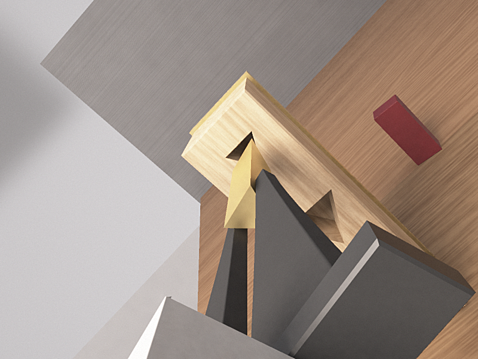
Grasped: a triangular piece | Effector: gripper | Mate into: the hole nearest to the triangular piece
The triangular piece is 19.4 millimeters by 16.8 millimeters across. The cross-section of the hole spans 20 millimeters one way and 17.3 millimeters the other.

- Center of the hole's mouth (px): (246, 152)
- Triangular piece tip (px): (251, 160)
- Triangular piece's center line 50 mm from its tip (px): (250, 197)
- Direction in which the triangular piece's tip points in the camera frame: [0.04, -0.34, 0.94]
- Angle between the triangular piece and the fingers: 0°
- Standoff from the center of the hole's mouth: 10.5 mm
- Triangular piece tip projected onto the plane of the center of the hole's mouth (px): (251, 154)
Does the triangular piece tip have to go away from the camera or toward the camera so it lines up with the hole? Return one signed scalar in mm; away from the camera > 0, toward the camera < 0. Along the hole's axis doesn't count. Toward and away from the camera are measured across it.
-0.9
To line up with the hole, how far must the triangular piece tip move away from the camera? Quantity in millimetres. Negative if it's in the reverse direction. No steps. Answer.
-0.9
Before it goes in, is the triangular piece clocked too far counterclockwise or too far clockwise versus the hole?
counterclockwise
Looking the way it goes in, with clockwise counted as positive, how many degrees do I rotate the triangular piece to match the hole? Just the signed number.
+14
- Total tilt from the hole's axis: 0°
